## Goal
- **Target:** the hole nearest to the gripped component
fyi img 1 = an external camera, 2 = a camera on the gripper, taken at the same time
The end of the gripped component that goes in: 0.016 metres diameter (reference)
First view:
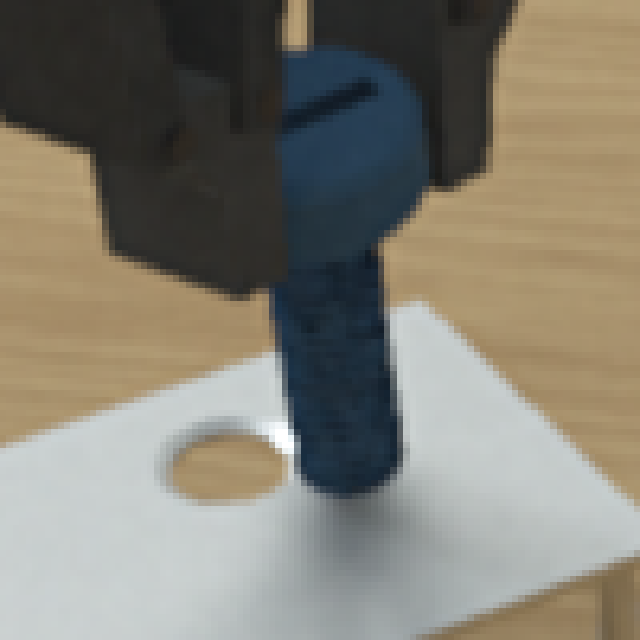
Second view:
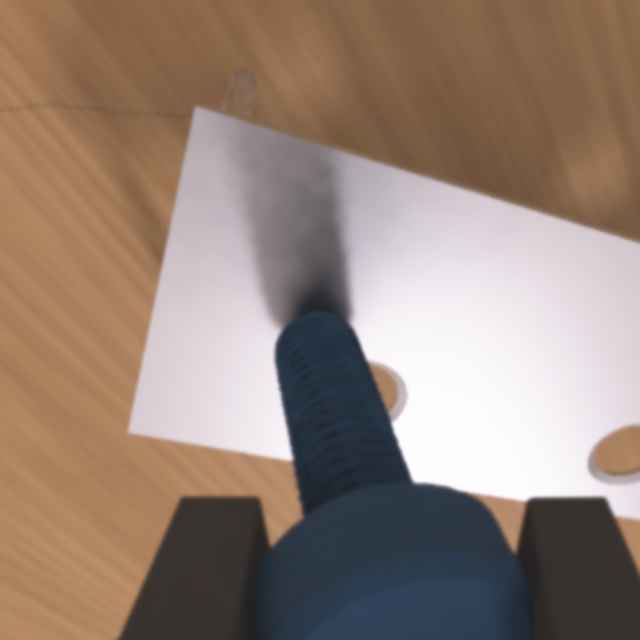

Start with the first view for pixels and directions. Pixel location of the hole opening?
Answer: [229, 460]
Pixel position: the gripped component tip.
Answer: [349, 459]
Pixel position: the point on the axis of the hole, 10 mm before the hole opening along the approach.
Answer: [222, 401]
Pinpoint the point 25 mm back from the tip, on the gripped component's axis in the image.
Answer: [331, 329]
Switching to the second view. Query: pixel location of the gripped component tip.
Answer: [316, 347]
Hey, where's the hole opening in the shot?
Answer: [356, 399]
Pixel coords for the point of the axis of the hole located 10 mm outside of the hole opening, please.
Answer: [359, 435]
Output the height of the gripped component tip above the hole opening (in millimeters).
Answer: 3.2
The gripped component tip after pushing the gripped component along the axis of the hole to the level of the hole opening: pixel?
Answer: [316, 337]
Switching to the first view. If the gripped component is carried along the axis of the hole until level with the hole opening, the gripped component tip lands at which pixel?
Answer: [351, 477]
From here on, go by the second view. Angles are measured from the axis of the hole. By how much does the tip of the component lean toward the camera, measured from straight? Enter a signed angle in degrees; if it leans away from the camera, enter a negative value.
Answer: -5.8°
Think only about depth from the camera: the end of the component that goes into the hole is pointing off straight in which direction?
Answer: Away from the camera
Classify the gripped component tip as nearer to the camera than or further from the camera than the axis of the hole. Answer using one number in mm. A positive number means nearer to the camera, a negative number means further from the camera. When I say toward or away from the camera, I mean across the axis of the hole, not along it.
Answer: 16.4
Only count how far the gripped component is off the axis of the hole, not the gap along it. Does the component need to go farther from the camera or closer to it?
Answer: Farther from the camera, by 16.4 mm.
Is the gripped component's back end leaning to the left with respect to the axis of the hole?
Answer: no
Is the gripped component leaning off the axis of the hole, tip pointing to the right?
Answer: no
